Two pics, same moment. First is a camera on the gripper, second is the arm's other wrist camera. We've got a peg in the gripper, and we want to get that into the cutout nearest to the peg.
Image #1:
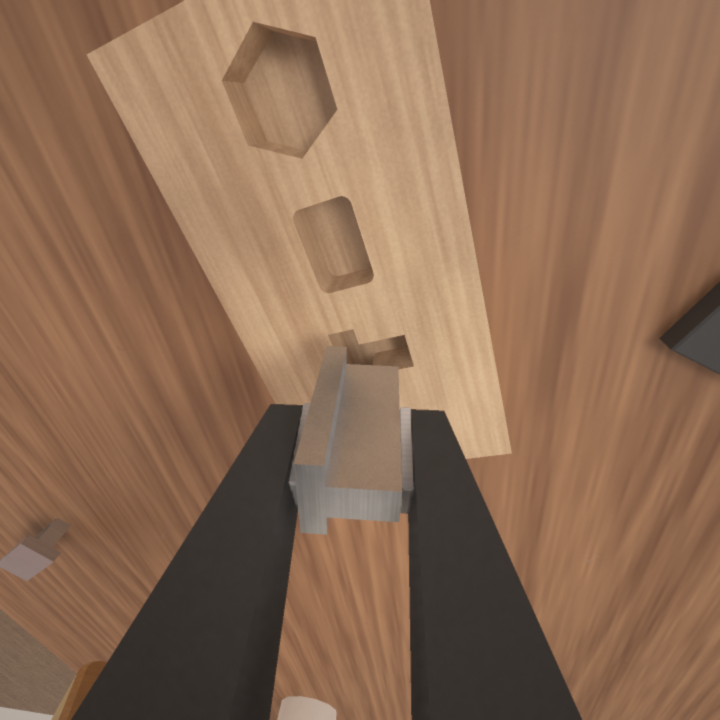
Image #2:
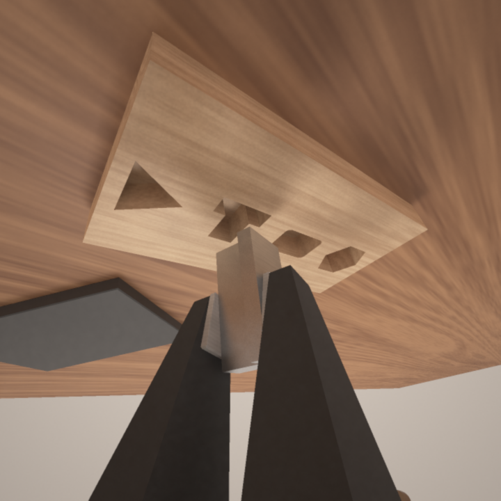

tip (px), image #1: [362, 377]
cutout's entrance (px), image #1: [374, 358]
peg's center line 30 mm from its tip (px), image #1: [353, 463]
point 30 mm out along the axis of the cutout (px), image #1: [359, 430]
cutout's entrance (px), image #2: [233, 224]
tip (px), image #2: [243, 247]
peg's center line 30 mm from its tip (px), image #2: [252, 333]
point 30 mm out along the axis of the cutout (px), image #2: [244, 296]
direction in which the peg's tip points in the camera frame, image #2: [-0.11, -0.86, 0.51]
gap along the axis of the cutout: 11.6 mm
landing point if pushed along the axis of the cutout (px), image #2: [238, 223]
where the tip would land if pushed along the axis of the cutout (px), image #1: [367, 354]

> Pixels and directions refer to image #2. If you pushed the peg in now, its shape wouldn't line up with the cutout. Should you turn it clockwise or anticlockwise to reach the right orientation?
Turn it anticlockwise.

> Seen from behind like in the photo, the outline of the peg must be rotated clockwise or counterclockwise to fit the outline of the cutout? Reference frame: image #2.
counterclockwise

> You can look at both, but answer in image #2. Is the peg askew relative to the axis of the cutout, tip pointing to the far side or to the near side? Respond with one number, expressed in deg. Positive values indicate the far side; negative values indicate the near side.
-3

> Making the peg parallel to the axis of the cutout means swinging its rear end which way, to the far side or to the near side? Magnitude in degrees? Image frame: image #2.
near side, 3°

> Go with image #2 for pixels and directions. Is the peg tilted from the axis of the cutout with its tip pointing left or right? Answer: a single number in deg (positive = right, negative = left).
3

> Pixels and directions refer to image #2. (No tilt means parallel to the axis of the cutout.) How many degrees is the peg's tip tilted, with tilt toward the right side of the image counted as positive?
3°

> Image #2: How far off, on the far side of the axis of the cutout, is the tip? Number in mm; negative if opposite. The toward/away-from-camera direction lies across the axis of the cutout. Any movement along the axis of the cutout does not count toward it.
-0.1

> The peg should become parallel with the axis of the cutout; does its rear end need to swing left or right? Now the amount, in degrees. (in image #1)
left, 4°
